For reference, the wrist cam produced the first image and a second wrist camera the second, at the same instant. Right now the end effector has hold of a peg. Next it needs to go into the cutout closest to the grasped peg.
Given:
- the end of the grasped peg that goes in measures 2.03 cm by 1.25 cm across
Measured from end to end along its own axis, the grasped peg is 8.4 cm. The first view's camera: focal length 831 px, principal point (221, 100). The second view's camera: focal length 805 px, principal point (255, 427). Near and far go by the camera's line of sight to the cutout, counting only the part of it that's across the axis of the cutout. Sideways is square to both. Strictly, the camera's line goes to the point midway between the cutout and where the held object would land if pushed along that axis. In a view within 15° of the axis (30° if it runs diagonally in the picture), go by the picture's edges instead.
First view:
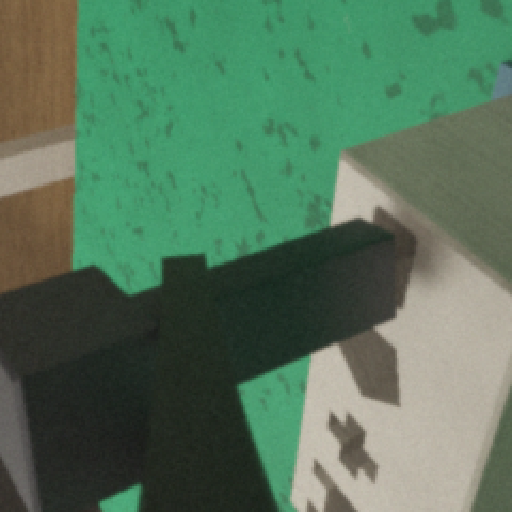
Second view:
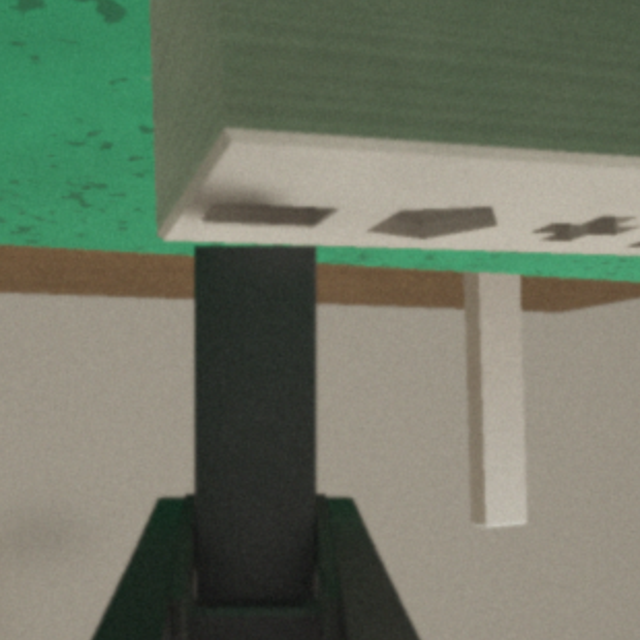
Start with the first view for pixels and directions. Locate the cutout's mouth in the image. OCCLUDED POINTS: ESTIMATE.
(388, 257)
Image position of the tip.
(376, 267)
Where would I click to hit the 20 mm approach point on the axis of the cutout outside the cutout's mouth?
(318, 287)
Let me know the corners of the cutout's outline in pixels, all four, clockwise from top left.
(374, 203), (417, 238), (401, 312), (362, 275)
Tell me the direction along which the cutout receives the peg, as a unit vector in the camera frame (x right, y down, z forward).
[0.85, -0.23, 0.47]
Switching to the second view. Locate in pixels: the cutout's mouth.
(266, 216)
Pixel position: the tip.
(255, 253)
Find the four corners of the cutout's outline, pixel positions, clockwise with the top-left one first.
(215, 203), (339, 208), (311, 228), (198, 224)
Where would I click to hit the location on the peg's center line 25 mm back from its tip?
(255, 398)
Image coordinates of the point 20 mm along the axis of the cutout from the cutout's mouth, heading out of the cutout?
(270, 328)
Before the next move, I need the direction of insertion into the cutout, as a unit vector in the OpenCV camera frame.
[-0.03, -1.00, 0.00]
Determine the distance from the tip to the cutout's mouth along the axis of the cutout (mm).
7.5
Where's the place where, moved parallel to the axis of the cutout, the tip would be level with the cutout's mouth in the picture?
(254, 210)
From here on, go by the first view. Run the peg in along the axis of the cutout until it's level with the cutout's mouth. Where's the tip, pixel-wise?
(402, 256)
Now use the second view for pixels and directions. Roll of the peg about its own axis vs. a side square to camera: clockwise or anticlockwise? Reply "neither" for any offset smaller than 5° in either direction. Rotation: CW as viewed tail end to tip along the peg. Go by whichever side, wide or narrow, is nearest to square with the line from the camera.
neither
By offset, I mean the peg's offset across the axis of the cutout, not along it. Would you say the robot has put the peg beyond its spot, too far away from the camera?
No
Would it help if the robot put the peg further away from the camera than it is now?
Yes
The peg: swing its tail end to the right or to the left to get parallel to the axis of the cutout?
Right
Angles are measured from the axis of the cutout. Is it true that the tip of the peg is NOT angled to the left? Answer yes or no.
yes
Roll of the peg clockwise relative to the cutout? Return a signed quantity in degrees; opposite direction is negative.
-16
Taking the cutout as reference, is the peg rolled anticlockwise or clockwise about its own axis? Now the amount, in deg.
16° anticlockwise
